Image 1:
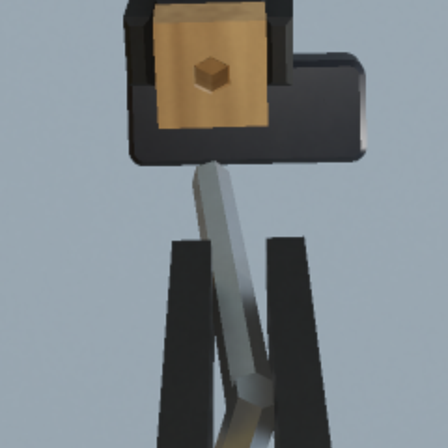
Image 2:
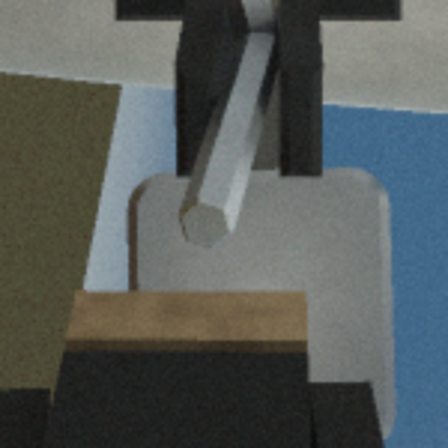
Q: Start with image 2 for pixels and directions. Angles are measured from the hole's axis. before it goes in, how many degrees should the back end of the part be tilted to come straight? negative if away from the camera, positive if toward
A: -2°

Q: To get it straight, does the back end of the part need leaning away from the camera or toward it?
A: Away from the camera

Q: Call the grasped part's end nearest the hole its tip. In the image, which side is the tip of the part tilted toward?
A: Left

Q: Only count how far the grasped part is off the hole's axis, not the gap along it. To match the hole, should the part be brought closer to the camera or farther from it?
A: Farther

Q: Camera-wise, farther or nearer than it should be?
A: Nearer
